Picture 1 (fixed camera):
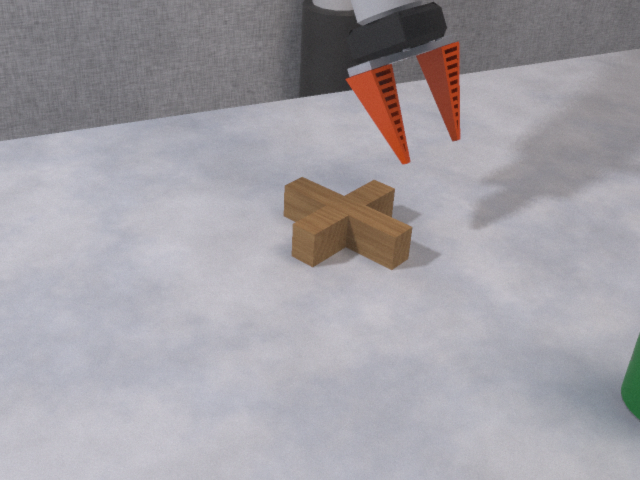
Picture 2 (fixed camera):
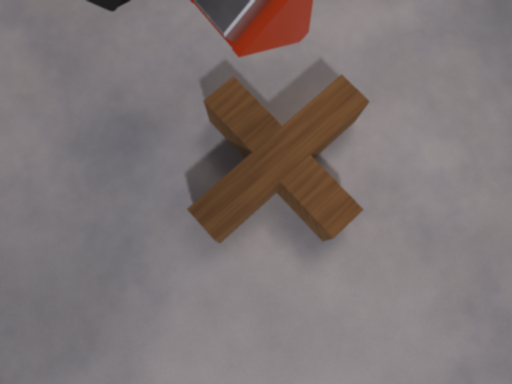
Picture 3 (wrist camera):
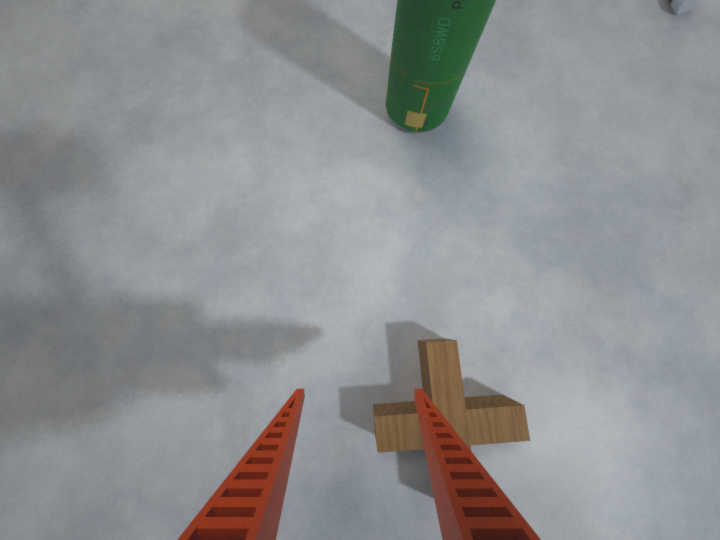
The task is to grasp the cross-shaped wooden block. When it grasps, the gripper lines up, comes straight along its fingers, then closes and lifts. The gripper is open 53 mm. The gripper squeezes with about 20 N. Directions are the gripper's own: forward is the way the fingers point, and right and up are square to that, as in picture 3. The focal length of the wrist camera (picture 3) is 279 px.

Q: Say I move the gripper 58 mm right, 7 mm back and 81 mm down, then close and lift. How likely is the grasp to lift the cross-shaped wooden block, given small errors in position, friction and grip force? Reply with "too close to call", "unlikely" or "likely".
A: too close to call

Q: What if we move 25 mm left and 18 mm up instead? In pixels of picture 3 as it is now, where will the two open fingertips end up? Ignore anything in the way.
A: (248, 361) and (363, 361)

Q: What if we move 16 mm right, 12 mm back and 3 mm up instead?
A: (335, 406) and (455, 406)

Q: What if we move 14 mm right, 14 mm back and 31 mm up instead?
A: (326, 355) and (459, 355)

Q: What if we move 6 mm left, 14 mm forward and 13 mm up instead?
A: (296, 352) and (398, 352)

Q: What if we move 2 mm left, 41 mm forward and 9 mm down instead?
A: (315, 355) and (398, 355)

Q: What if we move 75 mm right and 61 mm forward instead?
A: (429, 327) and (506, 327)

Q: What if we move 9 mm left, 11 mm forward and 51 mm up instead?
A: (281, 286) and (396, 286)
